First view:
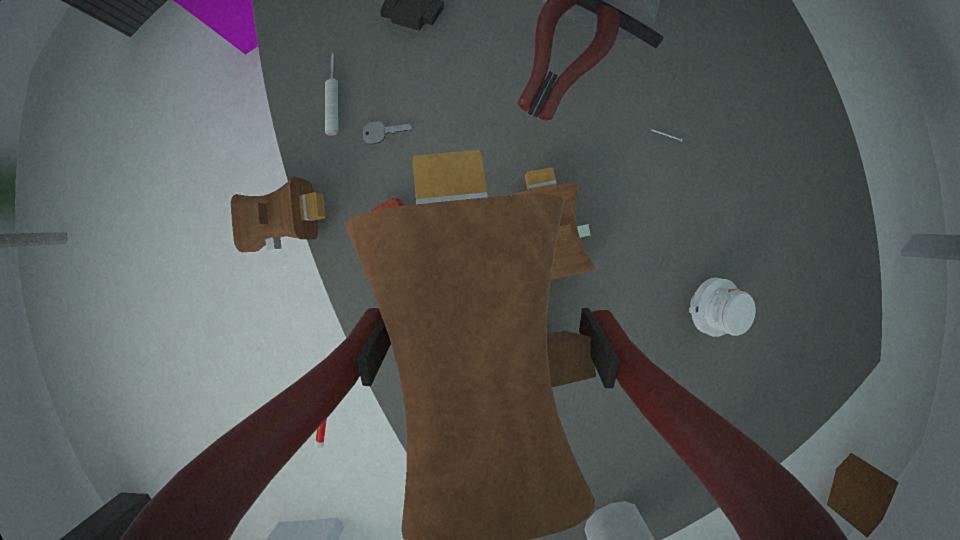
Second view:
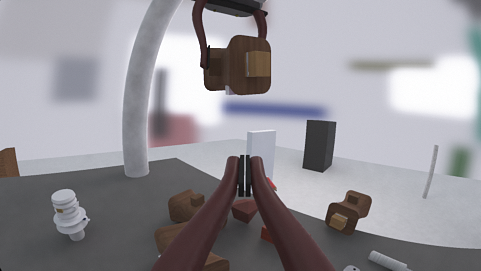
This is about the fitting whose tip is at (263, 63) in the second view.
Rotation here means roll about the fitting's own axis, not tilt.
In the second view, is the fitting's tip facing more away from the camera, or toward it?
Toward
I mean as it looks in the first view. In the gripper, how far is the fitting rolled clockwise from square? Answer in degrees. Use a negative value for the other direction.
9.0
